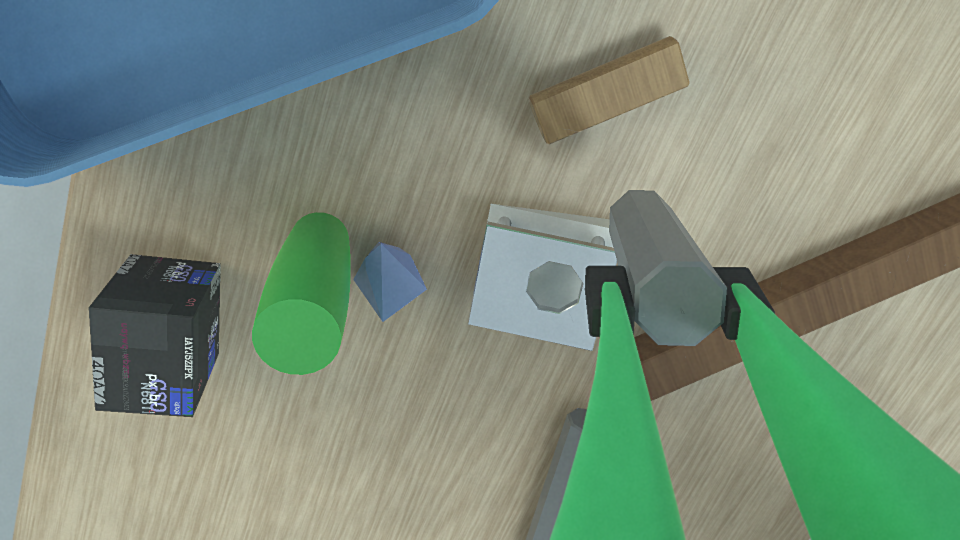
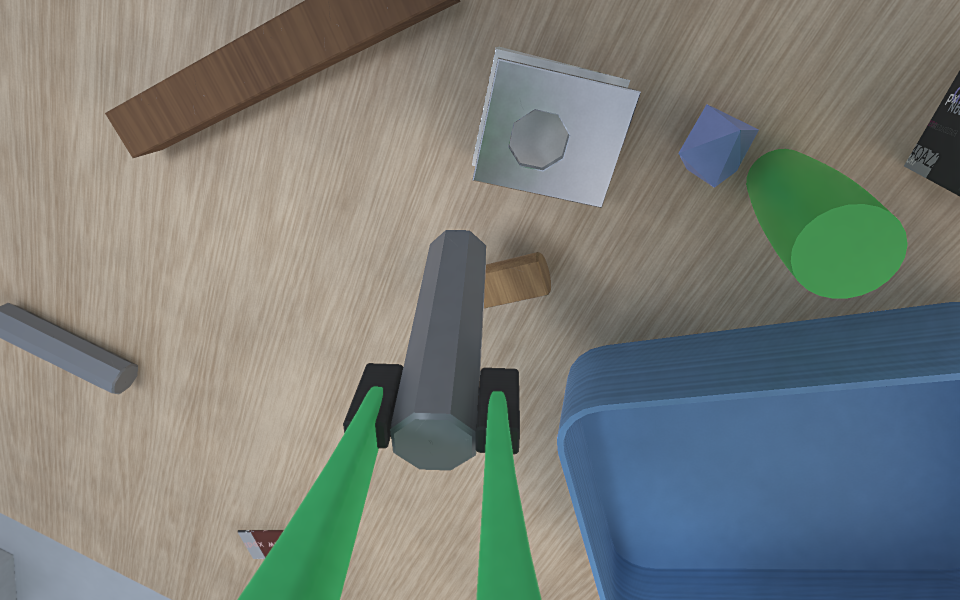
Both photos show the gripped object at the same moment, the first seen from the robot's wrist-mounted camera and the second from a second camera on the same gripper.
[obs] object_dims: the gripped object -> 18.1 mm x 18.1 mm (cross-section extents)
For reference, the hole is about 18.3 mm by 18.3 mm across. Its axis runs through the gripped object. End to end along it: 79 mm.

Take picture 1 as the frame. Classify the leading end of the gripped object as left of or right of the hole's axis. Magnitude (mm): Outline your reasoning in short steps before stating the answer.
Leading end at [639, 219], hole at [554, 287]
Gap along the axis ≈ 18.5 mm
Pushed straight in, it lands at [634, 200]
Its miss has a component of 86.3 px right
Scale that way ≈ 3.01 px/mm
Offset = 86.3 / 3.01 = 28.7 mm
Final answer: right, 28.7 mm

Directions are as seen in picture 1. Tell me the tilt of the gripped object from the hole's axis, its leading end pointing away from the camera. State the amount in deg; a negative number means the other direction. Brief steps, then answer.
If it were straight, the gripped object would be seen about 20° from end-on
It's seen about 14° from end-on
Its back end leans 20 - 14 = 6° toward the camera, so its leading end points away from the camera
Final answer: +6

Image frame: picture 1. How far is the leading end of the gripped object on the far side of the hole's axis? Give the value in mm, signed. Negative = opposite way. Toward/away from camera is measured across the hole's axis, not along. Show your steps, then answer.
Picture 1: leading end at [639, 219], hole at [554, 287]
Picture 2: leading end at [458, 253], hole at [539, 141]
Let g be the gap along the axis, d the offset away from picture 1's camera, and s the offset to the right in picture 1
s ≈ 28.7 mm
In picture 1 it looks -22.3 mm out along the axis: 0.41 g + 0.9 d - 0.12 s = -22.3
In picture 2 it looks 25.2 mm out along the axis: 0.25 g - 0.94 d - 0.24 s = 25.2
Solving: g = 18.3 mm, d = -29.3 mm
Final answer: -29.3

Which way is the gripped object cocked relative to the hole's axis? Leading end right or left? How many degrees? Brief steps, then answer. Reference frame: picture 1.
Leading end at [639, 219]
50 mm back along its center line: [661, 265]
If it were straight, that would be at [656, 287]
The difference has a component of 5.9 px right
At about 4.27 px/mm, that's 5.9 / 4.27 = 1.4 mm
Its back end leans asin(1.4 / 50) = 2° that way, so its leading end points left
Final answer: left, 2 degrees
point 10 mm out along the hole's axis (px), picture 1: [553, 300]
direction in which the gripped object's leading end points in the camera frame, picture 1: [0.10, -0.29, 0.95]
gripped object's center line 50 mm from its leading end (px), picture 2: [445, 355]
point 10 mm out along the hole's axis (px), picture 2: [541, 149]
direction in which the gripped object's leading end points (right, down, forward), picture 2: [0.04, -0.59, 0.81]
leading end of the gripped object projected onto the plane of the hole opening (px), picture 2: [461, 231]
